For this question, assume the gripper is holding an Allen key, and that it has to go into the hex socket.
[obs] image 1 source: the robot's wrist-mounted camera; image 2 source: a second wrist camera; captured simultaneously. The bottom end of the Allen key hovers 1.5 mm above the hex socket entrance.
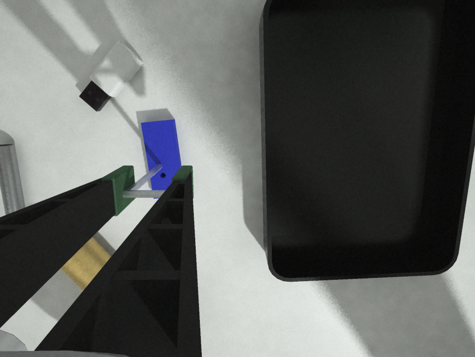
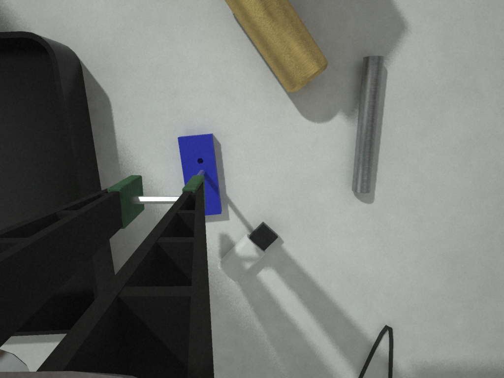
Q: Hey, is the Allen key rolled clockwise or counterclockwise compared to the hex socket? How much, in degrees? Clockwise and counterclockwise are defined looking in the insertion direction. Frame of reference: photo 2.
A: Can't tell exactly from this view: somewhere between 33° clockwise and 8° counterclockwise. A closer look or another angle would help.
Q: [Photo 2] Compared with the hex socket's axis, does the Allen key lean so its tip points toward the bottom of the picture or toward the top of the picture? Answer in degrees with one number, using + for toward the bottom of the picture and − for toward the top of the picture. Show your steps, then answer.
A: Tip at (202, 172)
10 mm back along its center line: (199, 175)
If it were straight, that would be at (199, 175)
The difference has a component of 0.0 px toward the bottom of the picture
At about 1.93 px/mm, that's 0.0 / 1.93 = 0.0 mm
Its rear end leans asin(0.0 / 10) = 0° that way
Final answer: 0
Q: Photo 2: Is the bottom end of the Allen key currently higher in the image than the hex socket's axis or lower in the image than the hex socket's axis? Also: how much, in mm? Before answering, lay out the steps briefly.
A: Tip at (202, 172), hex socket at (200, 161)
Gap along the axis ≈ 1.5 mm
Pushed straight in, it lands at (202, 171)
Its miss has a component of 10.6 px toward the bottom of the picture
Scale that way ≈ 1.82 px/mm
Offset = 10.6 / 1.82 = 5.8 mm
Final answer: lower, 5.8 mm
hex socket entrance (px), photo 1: (162, 175)
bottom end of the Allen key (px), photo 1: (159, 166)
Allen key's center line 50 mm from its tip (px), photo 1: (131, 190)
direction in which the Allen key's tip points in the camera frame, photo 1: [-0.02, -0.24, 0.97]
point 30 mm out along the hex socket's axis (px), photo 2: (190, 171)
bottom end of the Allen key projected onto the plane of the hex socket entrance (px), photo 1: (160, 165)
